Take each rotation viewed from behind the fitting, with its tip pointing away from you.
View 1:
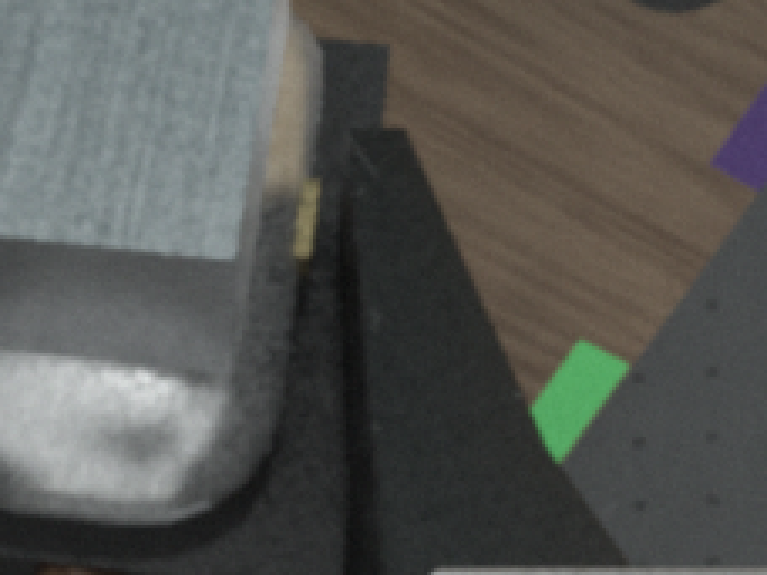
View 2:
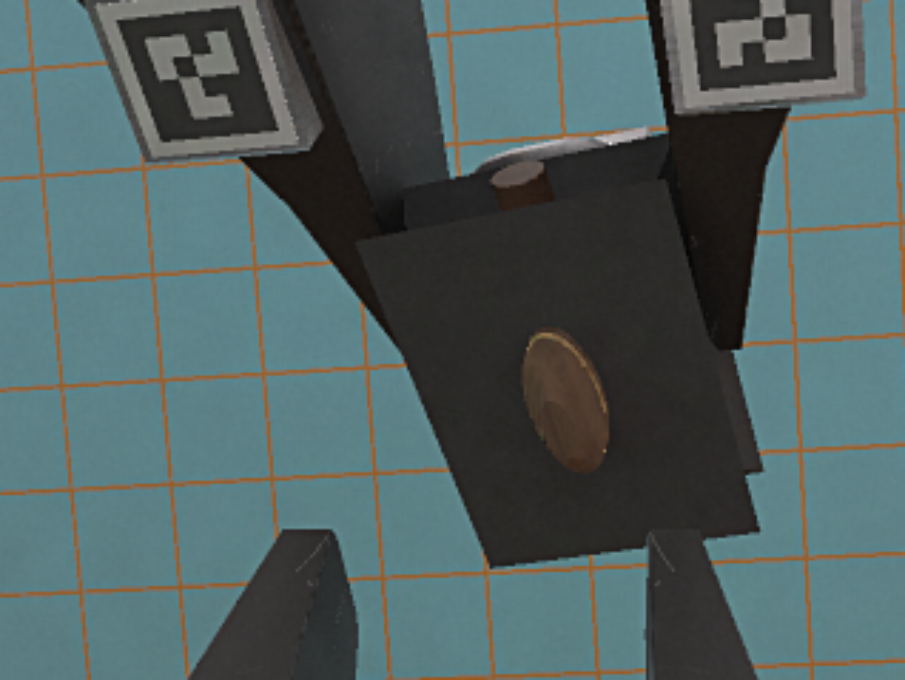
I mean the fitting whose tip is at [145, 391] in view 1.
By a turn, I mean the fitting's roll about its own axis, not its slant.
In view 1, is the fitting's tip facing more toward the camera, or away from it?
away
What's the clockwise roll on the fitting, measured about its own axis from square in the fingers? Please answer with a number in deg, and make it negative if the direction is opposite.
7
